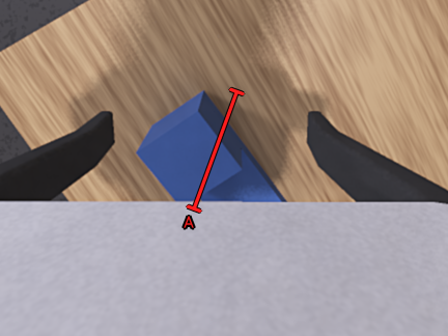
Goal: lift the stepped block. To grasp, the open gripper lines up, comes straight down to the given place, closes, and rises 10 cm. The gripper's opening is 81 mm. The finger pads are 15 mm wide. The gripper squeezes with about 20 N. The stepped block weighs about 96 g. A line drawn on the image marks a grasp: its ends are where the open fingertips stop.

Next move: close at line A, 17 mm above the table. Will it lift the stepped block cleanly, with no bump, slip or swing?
No
